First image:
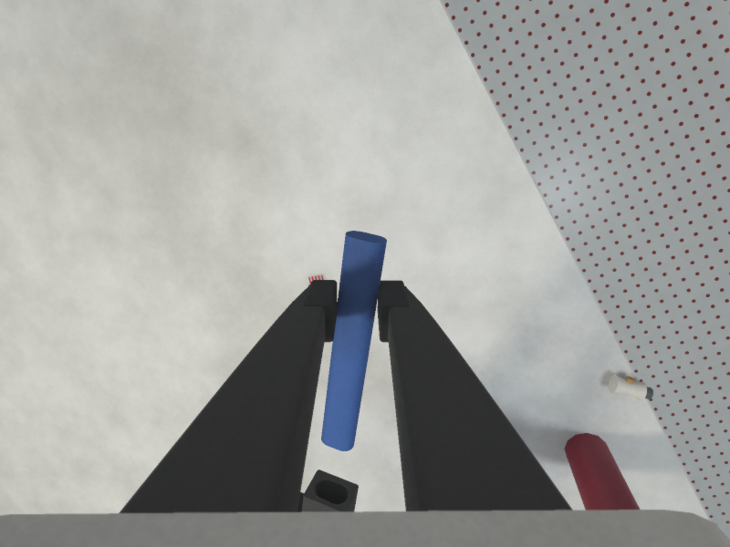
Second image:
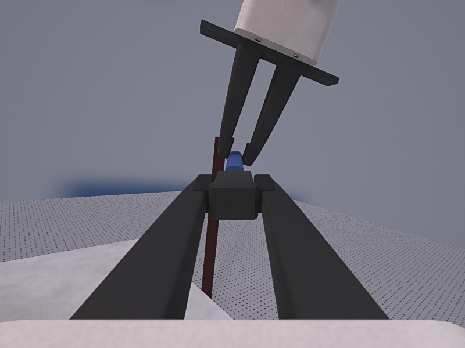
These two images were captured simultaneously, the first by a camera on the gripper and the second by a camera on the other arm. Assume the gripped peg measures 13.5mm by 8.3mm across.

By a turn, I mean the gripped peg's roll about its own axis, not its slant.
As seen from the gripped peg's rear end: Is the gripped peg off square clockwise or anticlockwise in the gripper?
Clockwise

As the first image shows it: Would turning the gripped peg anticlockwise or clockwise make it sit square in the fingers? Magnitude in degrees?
19° anticlockwise

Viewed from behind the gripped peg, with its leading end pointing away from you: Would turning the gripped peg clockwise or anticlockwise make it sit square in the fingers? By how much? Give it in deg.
19° anticlockwise

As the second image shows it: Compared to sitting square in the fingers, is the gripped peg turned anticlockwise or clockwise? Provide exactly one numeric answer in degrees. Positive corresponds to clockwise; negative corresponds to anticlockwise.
-19
